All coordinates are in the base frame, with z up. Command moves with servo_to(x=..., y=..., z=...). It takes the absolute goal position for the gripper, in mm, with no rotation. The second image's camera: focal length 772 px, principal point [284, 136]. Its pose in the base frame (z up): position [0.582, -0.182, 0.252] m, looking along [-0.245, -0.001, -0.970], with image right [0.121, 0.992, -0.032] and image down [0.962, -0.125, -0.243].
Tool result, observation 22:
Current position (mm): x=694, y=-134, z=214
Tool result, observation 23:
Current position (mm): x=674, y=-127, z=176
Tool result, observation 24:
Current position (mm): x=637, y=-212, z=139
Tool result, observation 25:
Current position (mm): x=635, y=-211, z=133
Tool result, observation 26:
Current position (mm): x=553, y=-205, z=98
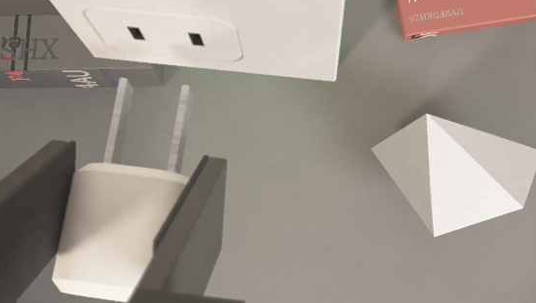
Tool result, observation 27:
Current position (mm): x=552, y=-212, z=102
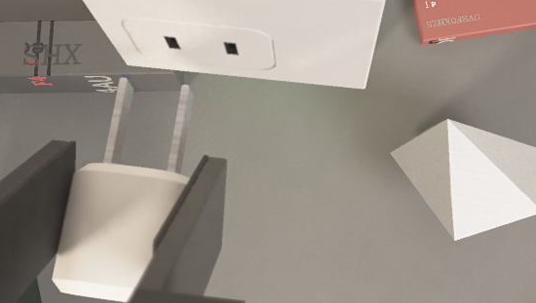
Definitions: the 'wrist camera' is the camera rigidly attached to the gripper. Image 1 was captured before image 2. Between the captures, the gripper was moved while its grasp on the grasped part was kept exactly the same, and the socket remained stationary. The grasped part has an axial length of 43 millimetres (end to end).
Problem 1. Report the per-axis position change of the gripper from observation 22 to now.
x=-142, y=-78, z=-112
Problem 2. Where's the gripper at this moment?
x=552, y=-212, z=102
